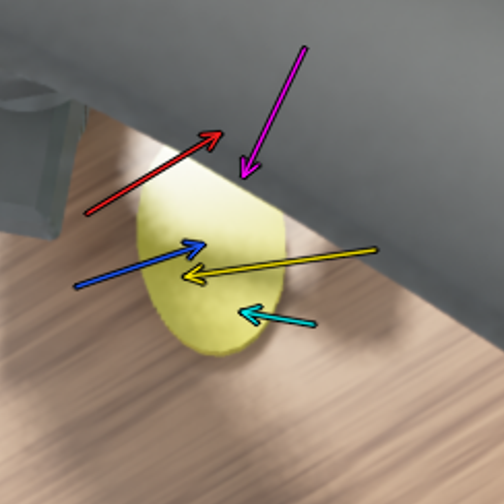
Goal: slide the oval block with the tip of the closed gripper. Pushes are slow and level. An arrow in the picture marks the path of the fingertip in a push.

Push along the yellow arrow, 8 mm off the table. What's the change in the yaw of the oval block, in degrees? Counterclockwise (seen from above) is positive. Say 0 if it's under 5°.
-35
